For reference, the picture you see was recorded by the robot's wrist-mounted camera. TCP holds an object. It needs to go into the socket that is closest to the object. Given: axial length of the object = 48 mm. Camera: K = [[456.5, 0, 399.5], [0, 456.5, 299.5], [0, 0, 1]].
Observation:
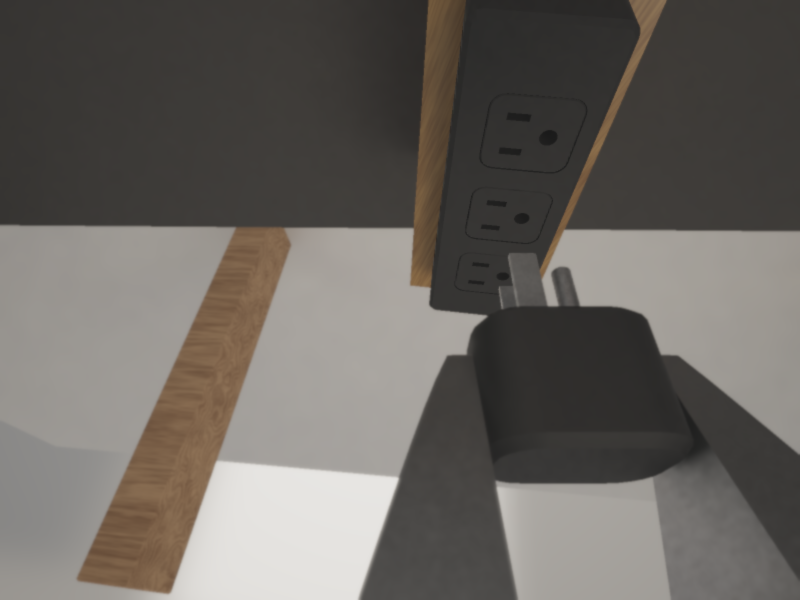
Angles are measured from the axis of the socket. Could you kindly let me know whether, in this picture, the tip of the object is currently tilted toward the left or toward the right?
The tip is tilted toward the left.

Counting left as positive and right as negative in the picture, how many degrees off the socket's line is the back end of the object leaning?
-6°

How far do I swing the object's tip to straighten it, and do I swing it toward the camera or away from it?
2°, away from the camera

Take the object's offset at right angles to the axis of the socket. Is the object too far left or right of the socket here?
left

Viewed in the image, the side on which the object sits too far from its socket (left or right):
Left

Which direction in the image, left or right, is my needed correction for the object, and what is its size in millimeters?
Right, 1 mm

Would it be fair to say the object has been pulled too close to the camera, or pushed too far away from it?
pulled
